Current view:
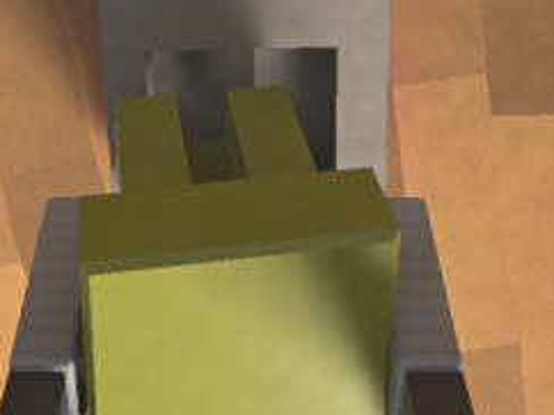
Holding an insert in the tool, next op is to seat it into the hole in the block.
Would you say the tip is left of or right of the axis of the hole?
left

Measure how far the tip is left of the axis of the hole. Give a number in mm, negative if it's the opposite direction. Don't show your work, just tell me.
6.6

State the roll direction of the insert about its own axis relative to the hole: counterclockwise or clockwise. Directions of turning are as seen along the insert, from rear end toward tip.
clockwise

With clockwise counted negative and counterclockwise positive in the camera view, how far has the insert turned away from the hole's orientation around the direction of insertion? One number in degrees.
-2°

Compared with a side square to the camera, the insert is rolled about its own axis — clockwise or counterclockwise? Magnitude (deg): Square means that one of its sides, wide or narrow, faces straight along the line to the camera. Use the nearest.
9° clockwise

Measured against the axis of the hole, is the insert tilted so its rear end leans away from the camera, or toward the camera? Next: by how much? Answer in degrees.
1° toward

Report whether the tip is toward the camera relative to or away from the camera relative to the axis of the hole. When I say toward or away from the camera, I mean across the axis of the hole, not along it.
away
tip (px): (200, 160)
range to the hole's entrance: 16.4 cm
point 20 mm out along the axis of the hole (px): (243, 218)
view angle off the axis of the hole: 35°
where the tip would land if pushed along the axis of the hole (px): (200, 151)
